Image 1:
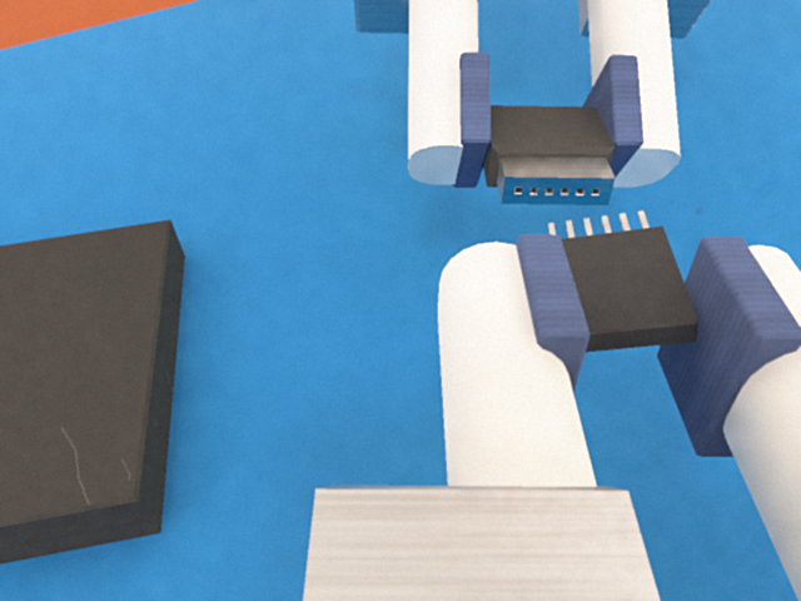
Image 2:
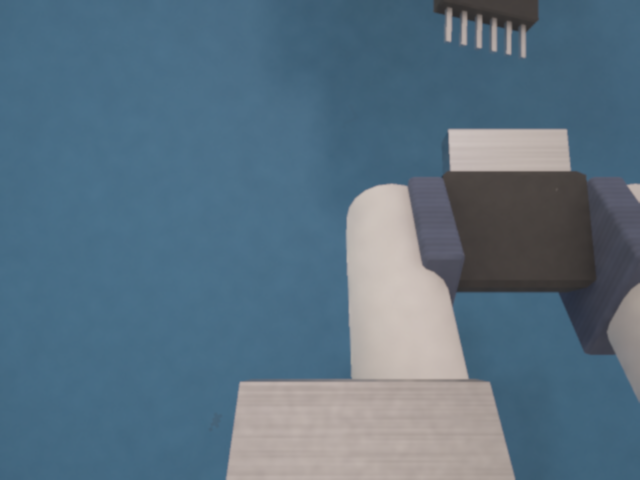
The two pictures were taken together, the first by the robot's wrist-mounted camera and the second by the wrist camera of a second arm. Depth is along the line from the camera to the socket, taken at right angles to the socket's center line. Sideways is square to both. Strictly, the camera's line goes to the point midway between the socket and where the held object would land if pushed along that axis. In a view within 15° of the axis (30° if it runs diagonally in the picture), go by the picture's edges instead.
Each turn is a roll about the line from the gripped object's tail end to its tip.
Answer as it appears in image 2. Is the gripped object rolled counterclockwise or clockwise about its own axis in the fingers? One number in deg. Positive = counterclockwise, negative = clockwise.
-13
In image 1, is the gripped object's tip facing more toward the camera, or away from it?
Away
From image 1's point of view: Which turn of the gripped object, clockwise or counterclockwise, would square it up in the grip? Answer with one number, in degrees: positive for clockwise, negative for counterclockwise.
+13
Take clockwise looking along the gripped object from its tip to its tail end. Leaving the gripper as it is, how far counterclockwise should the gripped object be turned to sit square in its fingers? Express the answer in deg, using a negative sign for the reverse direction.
+13
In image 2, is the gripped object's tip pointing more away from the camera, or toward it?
Toward
